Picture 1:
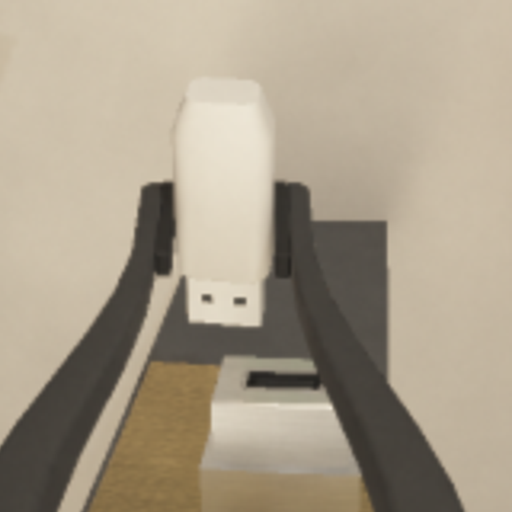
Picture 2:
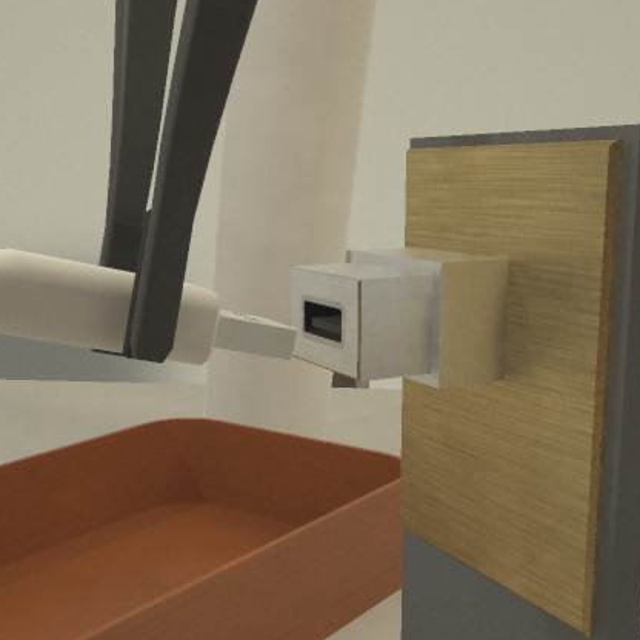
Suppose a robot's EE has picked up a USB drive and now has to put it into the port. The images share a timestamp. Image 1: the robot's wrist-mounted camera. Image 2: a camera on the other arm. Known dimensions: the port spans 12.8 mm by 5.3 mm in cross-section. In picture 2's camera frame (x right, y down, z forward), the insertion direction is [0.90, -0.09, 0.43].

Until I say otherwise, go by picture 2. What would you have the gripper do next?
Tilt the USB drive's tail end 14° toward the bottom of the picture, pivoting on its tip. Shift the USB drive 2.1 mm toward the top of the picture and 9.5 mm further from the camera. Then guide it straight in.
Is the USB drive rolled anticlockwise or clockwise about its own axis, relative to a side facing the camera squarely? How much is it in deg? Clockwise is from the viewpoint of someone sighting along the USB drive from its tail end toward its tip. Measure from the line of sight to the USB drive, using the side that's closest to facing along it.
4° clockwise
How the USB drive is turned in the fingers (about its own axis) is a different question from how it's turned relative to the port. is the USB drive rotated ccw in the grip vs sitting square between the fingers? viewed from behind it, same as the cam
no
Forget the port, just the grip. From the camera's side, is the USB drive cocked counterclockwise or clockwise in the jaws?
clockwise
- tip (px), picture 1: (226, 316)
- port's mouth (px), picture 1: (284, 380)
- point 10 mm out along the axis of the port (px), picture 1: (284, 331)
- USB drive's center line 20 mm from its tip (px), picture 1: (224, 223)
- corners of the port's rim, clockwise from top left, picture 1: (249, 371), (323, 373), (321, 390), (245, 387)
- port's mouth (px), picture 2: (322, 320)
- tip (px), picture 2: (278, 338)
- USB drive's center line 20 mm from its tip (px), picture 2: (145, 314)
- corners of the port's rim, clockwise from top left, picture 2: (303, 299), (342, 309), (342, 343), (303, 331)
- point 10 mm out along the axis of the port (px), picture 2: (264, 325)
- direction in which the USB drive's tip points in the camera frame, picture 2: [0.89, 0.15, 0.42]
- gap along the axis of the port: 12.4 mm
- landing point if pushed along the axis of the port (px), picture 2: (353, 331)
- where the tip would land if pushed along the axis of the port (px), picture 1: (227, 377)
